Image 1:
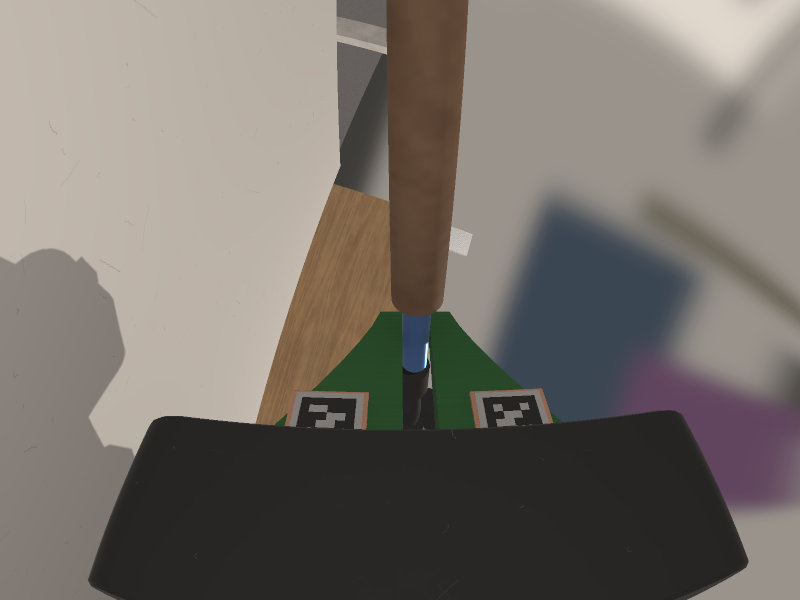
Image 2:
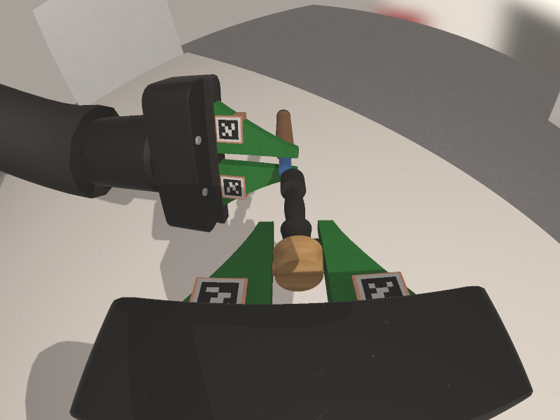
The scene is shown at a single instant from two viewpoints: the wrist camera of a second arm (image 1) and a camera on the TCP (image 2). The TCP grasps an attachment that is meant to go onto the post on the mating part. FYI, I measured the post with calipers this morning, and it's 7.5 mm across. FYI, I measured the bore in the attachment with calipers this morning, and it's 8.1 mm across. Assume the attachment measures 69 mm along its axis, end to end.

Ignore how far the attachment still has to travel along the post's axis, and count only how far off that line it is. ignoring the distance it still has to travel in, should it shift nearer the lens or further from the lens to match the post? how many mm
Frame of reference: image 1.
nearer the lens, 3.6 mm

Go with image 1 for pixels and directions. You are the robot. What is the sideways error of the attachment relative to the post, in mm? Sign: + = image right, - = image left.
-1.3 mm

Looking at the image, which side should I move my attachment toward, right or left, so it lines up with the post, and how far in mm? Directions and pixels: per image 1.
Right, 1.3 mm
